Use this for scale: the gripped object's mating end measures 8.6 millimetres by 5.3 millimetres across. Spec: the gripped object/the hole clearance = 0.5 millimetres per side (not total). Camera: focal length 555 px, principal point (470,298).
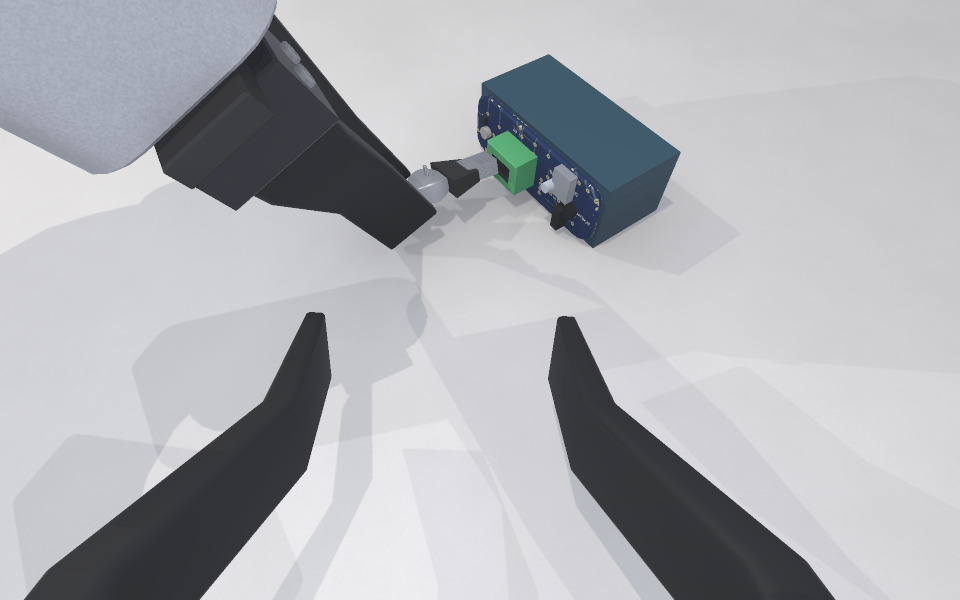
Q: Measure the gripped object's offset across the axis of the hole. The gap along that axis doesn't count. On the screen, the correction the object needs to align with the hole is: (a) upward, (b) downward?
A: (b) downward
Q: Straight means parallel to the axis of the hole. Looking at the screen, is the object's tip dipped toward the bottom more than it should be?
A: Yes
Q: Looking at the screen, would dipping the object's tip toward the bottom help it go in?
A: No
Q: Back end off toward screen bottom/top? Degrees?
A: Toward screen top, 5°
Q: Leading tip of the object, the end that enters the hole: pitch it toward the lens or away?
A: Away
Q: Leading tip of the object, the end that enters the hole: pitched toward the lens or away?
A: Toward the lens
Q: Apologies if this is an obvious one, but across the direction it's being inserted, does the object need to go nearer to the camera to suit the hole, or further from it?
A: nearer
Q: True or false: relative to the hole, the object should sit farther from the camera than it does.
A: False
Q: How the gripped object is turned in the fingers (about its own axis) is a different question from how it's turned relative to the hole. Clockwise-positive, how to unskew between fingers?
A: +20°
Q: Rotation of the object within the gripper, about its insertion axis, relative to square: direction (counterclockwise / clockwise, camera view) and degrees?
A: counterclockwise, 20°
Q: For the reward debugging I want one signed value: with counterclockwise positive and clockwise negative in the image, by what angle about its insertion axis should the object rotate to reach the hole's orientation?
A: -20°
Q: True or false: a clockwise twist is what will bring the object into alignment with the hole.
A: True
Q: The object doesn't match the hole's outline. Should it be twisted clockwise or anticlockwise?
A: clockwise
